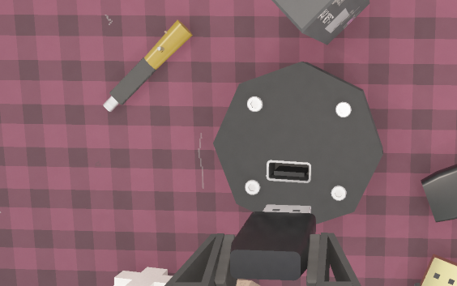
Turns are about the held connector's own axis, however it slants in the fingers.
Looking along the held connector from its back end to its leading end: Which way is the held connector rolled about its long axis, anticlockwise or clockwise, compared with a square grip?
Clockwise
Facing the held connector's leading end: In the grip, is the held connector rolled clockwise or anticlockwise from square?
Anticlockwise
